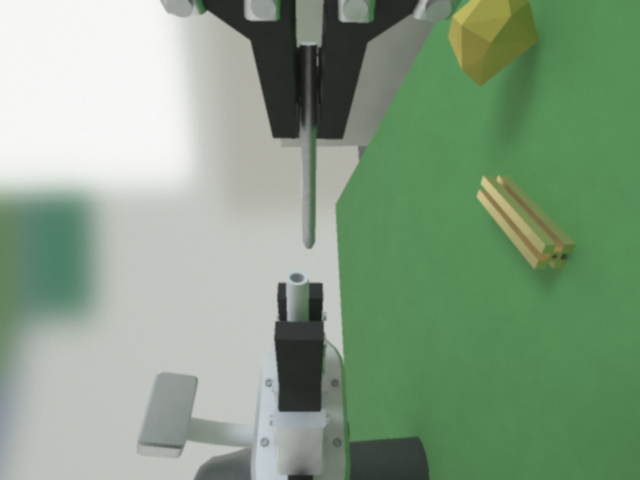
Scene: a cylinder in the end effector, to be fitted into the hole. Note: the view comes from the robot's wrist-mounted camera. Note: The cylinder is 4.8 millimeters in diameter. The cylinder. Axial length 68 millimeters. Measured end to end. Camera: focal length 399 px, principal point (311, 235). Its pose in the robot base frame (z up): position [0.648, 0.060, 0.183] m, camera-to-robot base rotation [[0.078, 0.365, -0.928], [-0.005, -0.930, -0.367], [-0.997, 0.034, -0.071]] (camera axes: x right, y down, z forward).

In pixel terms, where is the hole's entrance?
(297, 277)
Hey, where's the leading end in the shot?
(309, 247)
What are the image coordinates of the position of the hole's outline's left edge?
(290, 277)
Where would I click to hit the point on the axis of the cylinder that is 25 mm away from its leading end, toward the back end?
(308, 186)
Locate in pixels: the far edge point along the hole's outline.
(297, 272)
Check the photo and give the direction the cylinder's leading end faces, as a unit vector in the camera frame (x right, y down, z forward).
[0.00, 0.81, 0.59]
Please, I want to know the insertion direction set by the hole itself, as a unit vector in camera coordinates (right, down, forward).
[-0.01, 0.81, 0.59]
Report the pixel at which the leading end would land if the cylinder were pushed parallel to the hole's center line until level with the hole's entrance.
(308, 270)
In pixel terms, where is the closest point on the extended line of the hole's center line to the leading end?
(297, 253)
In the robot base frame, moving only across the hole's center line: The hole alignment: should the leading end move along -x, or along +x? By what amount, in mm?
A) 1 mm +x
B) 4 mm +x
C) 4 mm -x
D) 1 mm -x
B
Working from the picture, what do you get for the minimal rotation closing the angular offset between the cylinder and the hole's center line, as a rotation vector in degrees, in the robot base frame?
[-1, 0, 0]
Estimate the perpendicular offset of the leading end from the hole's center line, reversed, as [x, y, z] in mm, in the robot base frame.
[3.5, -0.9, 4.5]
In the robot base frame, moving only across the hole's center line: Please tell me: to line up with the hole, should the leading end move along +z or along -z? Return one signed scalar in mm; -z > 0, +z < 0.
-4
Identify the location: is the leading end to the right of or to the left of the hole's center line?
right
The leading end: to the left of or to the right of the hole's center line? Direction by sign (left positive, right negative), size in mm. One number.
-4
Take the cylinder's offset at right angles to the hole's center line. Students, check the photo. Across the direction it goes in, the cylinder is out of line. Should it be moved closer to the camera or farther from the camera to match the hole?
Closer
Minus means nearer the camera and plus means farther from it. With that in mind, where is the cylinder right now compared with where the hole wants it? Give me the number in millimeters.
+4 mm
